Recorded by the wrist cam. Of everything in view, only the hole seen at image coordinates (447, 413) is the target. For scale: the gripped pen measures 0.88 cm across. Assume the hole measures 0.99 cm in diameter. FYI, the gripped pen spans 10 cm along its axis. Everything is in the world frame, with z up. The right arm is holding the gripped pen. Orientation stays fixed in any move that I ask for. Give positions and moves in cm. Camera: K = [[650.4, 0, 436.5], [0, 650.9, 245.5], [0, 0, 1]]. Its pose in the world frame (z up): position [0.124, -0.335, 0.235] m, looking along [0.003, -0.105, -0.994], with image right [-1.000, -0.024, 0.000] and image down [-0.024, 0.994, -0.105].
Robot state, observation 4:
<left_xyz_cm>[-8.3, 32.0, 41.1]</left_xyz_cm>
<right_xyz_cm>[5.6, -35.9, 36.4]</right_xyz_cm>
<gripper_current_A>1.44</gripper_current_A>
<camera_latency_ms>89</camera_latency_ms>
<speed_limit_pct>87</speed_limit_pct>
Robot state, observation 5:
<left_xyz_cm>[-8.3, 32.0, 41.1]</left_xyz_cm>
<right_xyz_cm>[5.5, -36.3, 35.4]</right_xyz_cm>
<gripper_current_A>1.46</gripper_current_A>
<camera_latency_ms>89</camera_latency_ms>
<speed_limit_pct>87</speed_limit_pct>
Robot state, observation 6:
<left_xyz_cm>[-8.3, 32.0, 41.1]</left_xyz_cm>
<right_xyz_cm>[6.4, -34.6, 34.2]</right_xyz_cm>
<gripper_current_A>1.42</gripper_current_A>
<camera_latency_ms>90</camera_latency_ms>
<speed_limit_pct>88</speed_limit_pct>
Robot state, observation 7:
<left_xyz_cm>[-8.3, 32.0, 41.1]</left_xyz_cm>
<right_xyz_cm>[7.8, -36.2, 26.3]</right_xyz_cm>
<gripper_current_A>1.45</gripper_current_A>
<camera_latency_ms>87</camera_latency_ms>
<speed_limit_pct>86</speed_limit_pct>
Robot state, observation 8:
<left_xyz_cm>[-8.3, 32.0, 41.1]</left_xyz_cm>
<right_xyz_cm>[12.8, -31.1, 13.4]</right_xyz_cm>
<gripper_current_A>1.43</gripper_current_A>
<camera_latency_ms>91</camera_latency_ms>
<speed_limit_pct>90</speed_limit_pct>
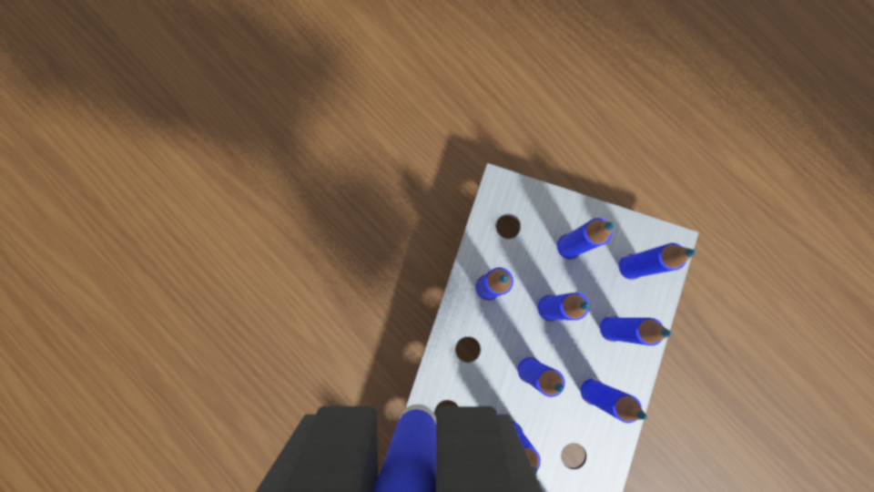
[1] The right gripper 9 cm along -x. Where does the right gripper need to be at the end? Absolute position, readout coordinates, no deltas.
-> [3.8, -31.1, 13.4]
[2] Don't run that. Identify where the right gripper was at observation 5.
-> [5.5, -36.3, 35.4]
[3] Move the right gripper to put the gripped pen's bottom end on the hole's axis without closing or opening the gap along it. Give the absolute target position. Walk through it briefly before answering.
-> Now at [12.8, -31.1, 13.4]
Move by [-0.9, 1.0, 0.0]
x: 12.8 - 0.9 = 11.9
y: -31.1 + 1.0 = -30.1
z: 13.4 + 0.0 = 13.4
Answer: [11.9, -30.1, 13.4]
